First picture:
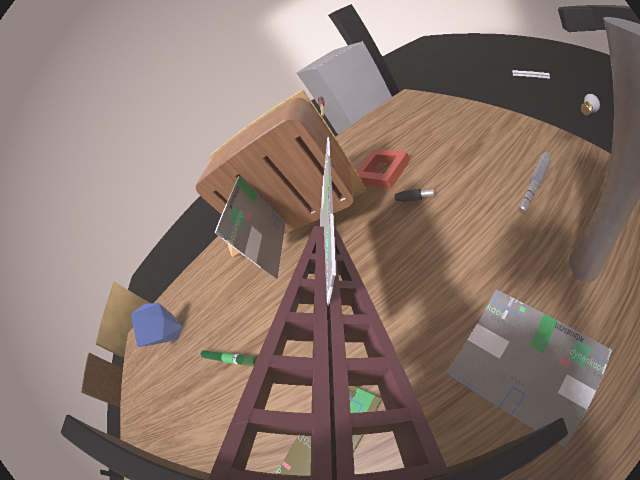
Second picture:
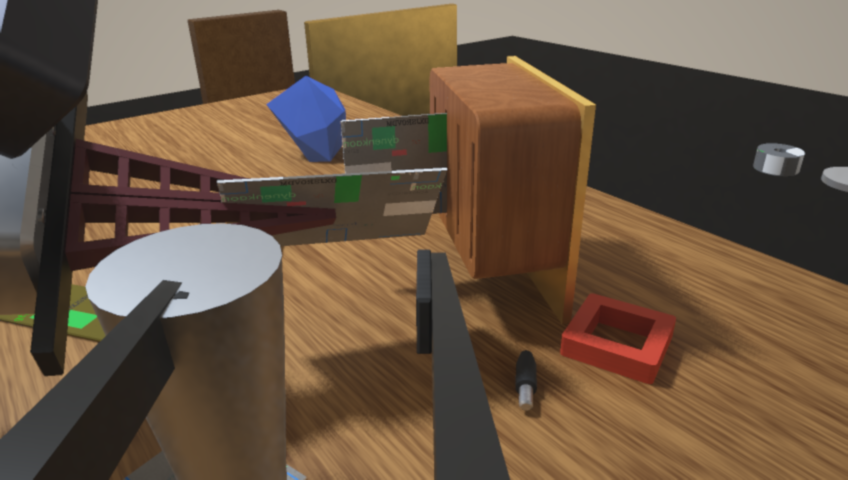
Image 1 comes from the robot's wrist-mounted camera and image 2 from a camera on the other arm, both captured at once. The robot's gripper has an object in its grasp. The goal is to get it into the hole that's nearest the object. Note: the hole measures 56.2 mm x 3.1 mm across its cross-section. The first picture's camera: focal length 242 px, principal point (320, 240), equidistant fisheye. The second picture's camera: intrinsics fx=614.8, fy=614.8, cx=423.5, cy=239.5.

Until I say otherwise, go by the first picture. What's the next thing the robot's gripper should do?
Tilt the object's tail end 4 degrees farther from the camera, pivoting on its tip. Roll it 35 degrees counterclockwise, as seen from its tail end. Move the object 1.2 mm left and 5.0 mm farther from the camera. Then push it straight in.
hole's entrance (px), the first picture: (322, 171)
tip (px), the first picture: (324, 180)
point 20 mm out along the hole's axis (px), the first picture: (321, 189)
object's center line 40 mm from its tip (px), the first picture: (324, 227)
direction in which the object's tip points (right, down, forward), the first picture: [0.01, -0.72, 0.69]
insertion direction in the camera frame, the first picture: [0.02, -0.76, 0.65]
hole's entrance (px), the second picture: (471, 204)
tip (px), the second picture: (435, 204)
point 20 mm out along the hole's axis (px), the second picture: (427, 209)
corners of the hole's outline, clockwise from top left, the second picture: (472, 142), (474, 145), (471, 261), (469, 258)
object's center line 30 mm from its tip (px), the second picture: (365, 209)
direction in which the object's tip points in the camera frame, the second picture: [0.97, -0.08, 0.22]
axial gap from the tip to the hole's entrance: 17.4 mm
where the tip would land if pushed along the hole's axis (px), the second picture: (474, 200)
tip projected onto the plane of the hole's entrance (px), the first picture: (324, 164)
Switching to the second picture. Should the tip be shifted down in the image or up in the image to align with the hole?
down
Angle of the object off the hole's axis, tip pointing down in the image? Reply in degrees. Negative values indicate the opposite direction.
+2
